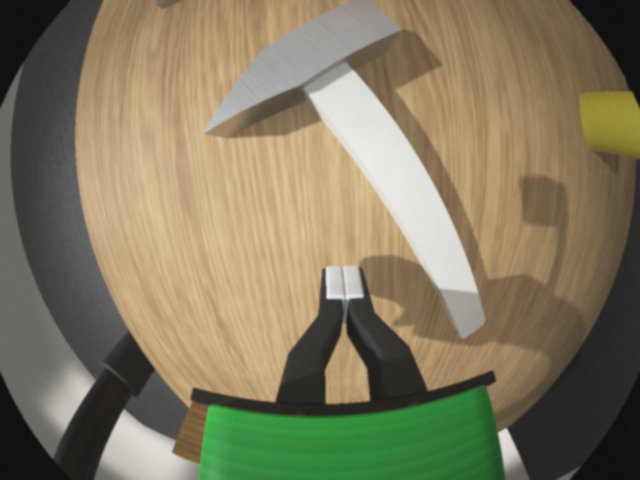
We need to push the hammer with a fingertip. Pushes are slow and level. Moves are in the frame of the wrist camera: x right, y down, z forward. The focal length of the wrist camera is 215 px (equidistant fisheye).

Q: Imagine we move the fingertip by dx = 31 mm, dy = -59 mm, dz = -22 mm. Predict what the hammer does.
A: It slides, and turns counterclockwise by about 25° (seen from above).
